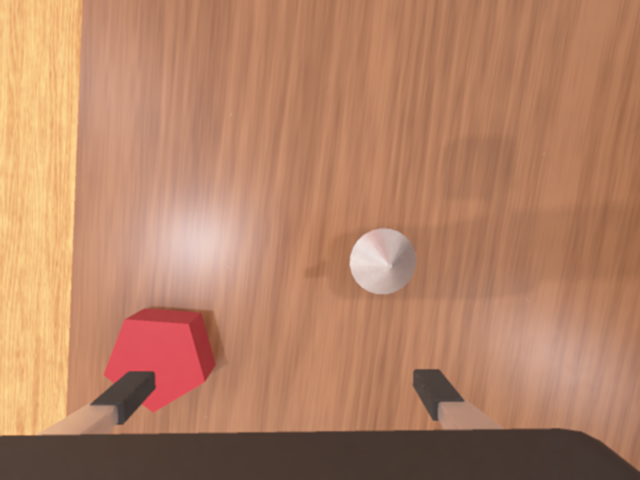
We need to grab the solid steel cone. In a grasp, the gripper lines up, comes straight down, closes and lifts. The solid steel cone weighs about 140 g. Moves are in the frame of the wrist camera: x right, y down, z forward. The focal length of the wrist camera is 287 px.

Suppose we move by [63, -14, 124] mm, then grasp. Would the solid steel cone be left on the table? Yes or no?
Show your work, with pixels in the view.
Open fingertips: [322, 287] and [440, 287]
Their height above the table: 12 mm
Way in: clear.
Between the pads: nothing. They close 3 mm short of it.
Answer: Yes
